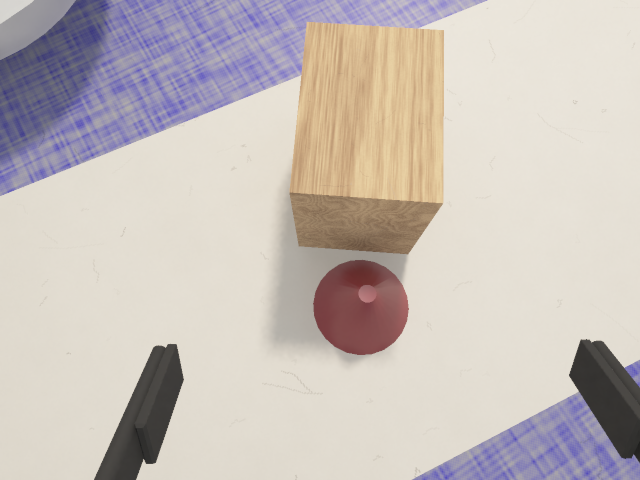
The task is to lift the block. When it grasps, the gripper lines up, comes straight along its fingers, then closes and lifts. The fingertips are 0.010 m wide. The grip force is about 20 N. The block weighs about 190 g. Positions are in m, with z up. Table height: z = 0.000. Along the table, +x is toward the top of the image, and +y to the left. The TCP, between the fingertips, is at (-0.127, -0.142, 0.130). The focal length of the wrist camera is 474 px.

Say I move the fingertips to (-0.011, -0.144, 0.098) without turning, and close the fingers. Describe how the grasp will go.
The fingers miss it, and close on air.
